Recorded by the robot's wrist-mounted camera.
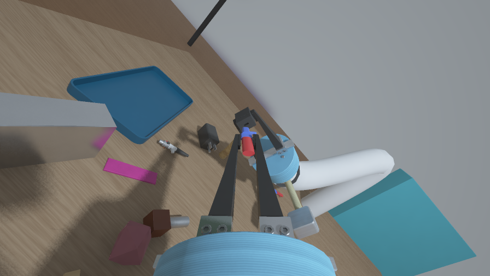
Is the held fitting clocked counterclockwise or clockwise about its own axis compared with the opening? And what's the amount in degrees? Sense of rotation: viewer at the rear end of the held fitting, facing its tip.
Hard to tell from this view: probably between 57.0° clockwise and 4.0° clockwise. I'd look again from closer, or from another side.
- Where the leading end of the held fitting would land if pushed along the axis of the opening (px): (244, 122)

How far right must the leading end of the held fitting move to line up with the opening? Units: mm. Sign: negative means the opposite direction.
2.1
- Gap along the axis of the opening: 12.1 mm
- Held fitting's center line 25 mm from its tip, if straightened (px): (247, 141)

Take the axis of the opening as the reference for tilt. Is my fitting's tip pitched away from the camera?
Yes.

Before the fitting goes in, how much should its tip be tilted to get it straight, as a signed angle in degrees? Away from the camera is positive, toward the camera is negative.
-12.3°
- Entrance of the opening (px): (246, 124)

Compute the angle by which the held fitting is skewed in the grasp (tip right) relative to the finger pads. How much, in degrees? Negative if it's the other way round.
-3.8

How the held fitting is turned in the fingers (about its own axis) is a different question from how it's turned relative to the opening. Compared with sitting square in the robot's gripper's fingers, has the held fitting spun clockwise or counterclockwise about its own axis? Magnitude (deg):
Unclear from this view: probably between 15.0° clockwise and 39.0° counterclockwise. I'd look again from closer, or from another side.

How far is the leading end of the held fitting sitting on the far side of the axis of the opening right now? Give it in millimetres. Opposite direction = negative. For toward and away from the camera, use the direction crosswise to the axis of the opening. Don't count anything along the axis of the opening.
-3.7

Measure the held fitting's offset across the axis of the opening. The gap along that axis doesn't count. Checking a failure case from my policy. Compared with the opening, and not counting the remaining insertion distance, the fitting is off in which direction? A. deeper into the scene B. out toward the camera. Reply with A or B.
B
